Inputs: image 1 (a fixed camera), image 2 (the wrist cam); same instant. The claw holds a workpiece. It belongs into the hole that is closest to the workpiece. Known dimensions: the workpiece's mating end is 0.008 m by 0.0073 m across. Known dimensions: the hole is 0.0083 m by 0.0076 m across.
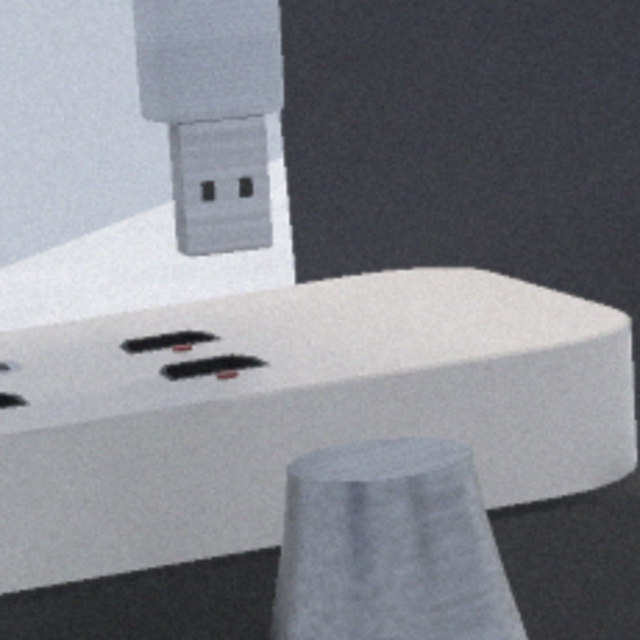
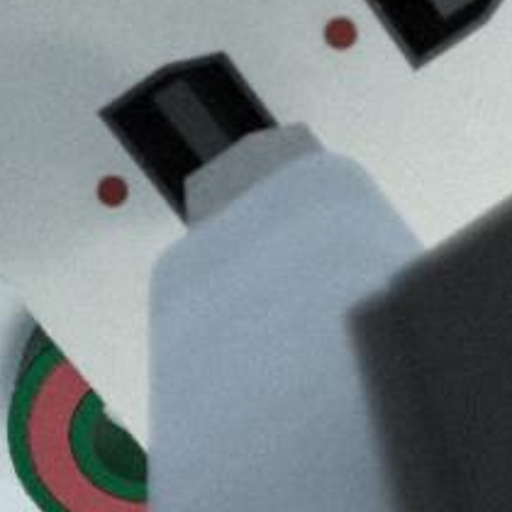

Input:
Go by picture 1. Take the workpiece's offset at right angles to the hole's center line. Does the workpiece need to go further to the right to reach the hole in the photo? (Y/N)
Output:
N

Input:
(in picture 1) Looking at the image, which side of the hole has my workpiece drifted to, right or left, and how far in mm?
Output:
Right, 2.2 mm

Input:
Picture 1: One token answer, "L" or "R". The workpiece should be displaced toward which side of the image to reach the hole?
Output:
L

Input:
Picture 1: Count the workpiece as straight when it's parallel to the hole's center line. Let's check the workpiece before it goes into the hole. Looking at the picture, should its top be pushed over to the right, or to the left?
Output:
Left

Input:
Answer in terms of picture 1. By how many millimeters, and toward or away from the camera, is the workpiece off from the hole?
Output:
4.1 mm away from the camera.
